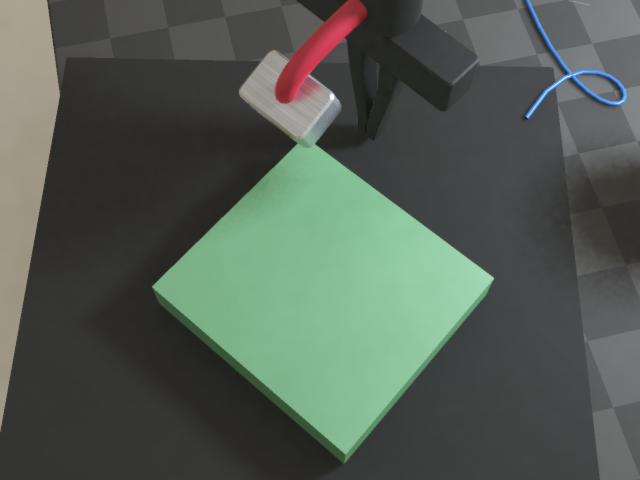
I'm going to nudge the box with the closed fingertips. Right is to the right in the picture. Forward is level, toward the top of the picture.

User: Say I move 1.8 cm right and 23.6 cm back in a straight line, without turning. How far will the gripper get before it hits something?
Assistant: About 5.7 cm
